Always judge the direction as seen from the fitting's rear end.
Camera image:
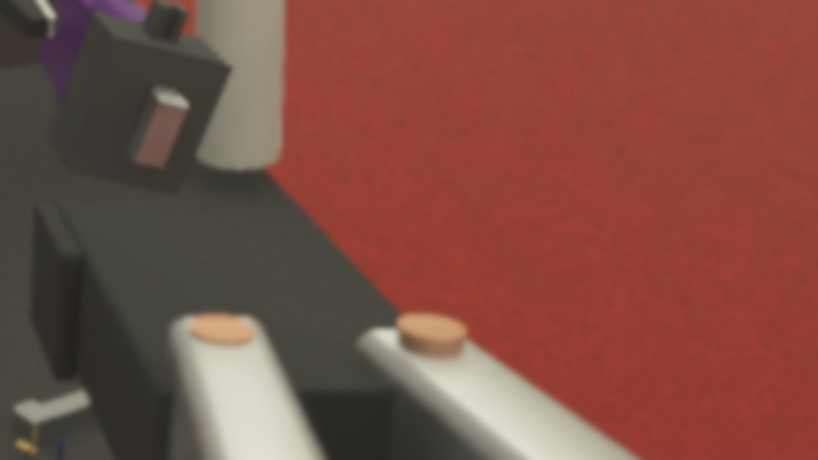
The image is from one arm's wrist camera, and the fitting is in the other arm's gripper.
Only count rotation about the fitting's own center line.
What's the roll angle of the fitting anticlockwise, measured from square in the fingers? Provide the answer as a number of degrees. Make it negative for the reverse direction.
17
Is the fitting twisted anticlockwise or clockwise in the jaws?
Anticlockwise
